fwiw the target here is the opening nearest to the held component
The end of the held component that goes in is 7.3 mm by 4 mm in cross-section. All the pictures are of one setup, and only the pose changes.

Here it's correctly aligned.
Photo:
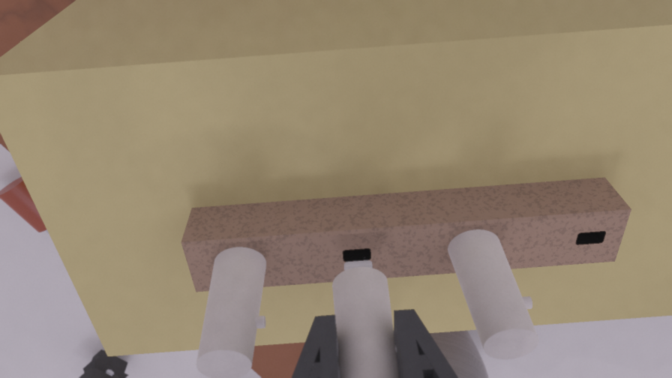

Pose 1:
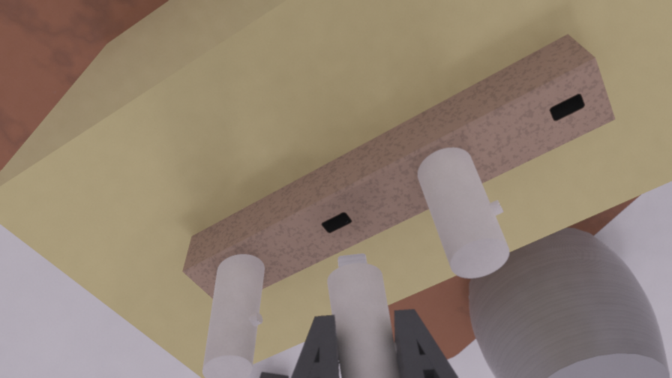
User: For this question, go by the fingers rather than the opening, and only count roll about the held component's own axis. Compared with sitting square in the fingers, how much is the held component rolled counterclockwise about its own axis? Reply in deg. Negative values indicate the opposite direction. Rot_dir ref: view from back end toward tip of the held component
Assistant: 0

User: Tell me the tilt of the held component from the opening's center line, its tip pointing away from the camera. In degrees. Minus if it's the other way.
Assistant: -5

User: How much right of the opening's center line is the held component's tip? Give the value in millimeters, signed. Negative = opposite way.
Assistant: +3.1

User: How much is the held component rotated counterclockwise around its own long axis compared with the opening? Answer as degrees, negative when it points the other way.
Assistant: -28
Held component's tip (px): (351, 259)
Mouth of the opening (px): (336, 222)
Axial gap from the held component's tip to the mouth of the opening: 8.1 mm

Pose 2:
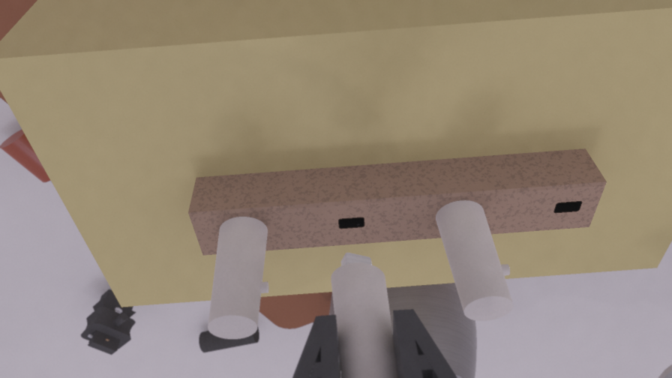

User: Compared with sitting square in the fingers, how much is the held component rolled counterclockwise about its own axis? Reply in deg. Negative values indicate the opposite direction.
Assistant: -24

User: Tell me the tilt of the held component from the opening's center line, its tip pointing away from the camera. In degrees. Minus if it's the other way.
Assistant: +2

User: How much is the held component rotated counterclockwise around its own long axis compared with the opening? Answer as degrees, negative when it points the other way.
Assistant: -24
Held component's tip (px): (355, 259)
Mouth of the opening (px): (351, 223)
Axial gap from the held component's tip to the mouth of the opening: 17.9 mm
